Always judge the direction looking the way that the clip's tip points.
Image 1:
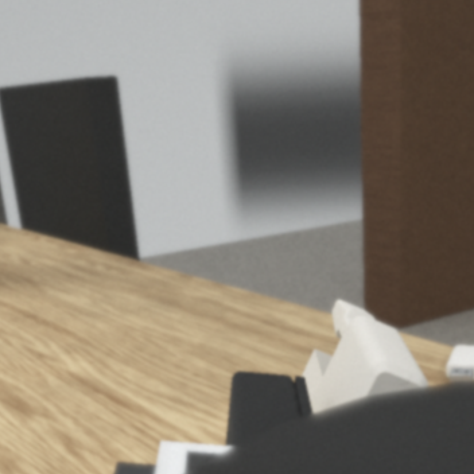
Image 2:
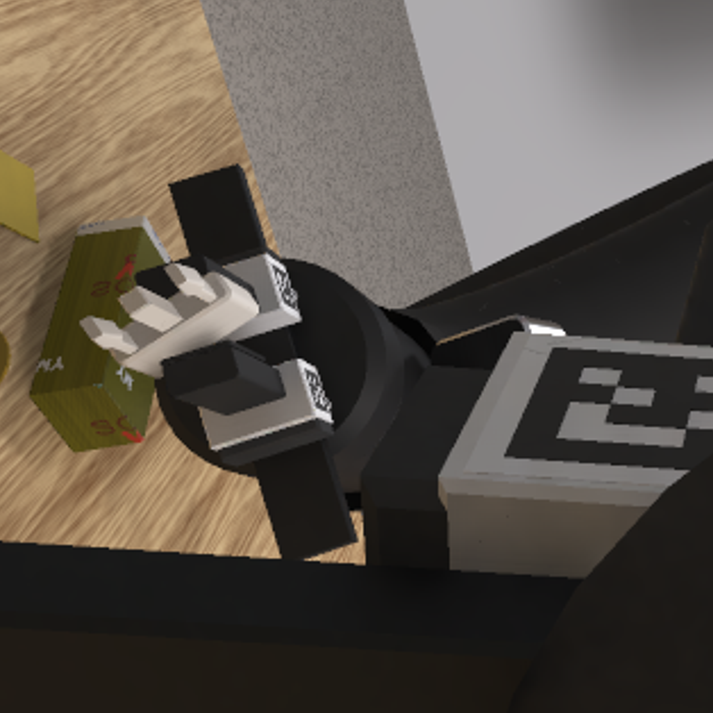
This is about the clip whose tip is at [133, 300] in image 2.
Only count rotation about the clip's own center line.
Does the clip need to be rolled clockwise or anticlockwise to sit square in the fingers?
anticlockwise
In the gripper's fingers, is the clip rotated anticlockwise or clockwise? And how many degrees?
17° clockwise
